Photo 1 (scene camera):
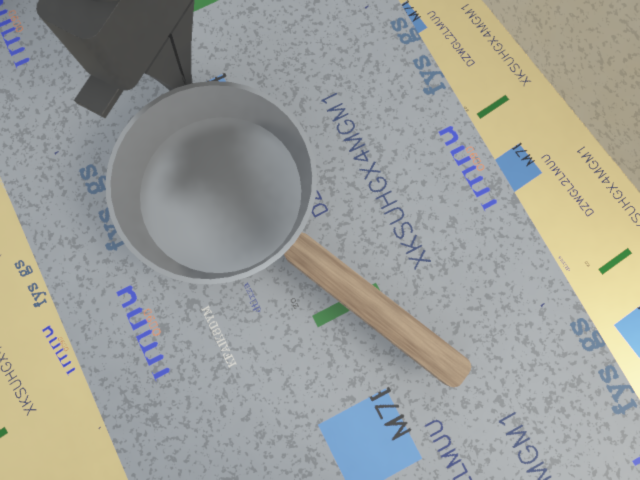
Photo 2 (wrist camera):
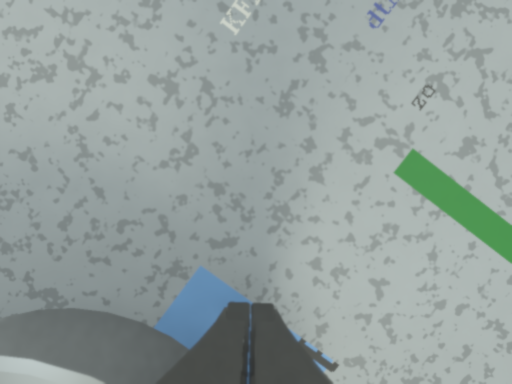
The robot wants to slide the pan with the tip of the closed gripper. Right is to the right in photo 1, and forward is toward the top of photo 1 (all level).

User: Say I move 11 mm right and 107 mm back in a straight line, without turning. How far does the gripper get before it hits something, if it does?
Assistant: About 3 mm
